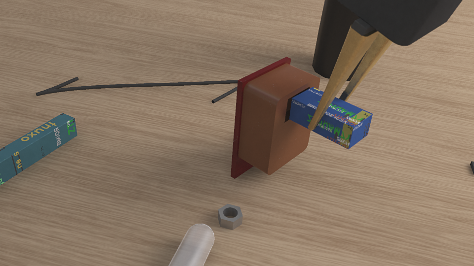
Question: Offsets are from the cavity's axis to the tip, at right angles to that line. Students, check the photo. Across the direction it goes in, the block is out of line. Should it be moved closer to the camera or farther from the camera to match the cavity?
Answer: Closer
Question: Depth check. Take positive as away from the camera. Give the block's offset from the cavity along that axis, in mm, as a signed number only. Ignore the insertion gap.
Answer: +3
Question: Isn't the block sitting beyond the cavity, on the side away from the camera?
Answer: Yes
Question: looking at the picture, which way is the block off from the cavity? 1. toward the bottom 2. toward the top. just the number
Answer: 2
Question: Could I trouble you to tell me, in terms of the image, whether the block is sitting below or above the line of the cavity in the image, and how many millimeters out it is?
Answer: Above, 3 mm
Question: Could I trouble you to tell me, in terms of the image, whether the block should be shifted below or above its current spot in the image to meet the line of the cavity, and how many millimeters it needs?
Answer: Below, 3 mm
